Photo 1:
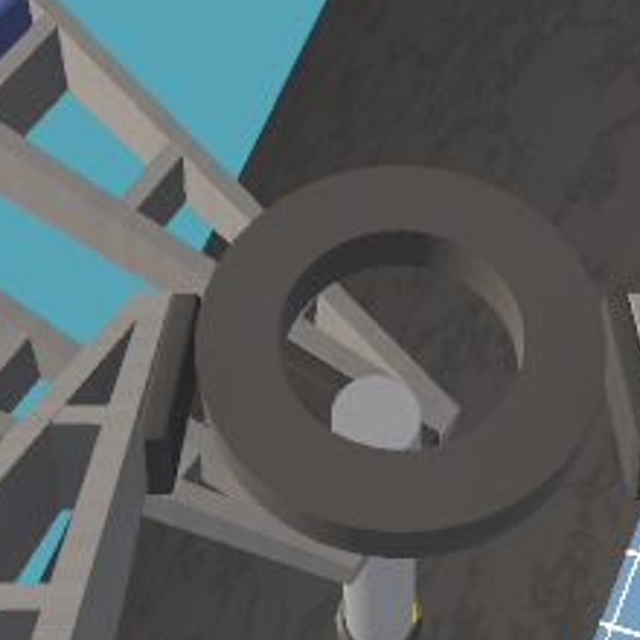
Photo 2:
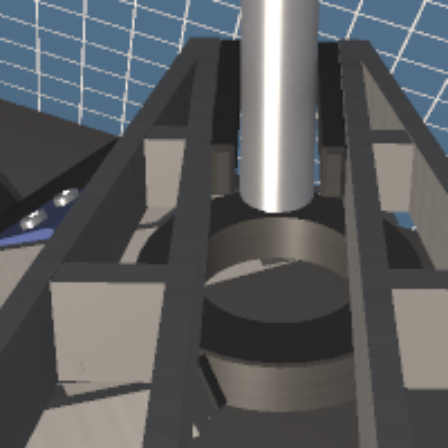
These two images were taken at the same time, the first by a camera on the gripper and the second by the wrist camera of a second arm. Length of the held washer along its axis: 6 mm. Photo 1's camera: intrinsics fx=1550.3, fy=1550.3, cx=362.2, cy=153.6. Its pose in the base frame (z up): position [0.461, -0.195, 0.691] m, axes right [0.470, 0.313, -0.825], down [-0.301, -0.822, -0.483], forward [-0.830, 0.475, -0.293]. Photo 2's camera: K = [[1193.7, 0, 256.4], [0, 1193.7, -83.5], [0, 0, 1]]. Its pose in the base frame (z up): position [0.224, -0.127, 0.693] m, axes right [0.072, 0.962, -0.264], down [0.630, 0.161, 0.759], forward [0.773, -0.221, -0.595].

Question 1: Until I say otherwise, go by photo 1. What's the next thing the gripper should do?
It's lined up and straight, so push it straight on.
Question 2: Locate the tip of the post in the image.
(375, 416)
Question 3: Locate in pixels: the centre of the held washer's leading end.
(399, 368)
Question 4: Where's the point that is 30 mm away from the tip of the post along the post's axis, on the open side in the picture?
(373, 237)
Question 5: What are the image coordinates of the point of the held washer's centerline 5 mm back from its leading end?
(400, 339)
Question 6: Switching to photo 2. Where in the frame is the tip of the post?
(276, 191)
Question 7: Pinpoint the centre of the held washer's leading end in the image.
(279, 266)
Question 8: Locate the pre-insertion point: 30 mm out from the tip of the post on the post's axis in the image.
(273, 418)
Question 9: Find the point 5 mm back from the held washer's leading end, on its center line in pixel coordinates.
(278, 304)
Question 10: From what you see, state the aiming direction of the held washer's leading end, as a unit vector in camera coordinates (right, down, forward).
[0.00, -0.94, -0.33]
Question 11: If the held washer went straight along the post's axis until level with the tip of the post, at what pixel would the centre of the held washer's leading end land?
(280, 181)
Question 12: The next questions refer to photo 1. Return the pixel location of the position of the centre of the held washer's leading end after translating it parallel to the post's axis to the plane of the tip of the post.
(398, 424)
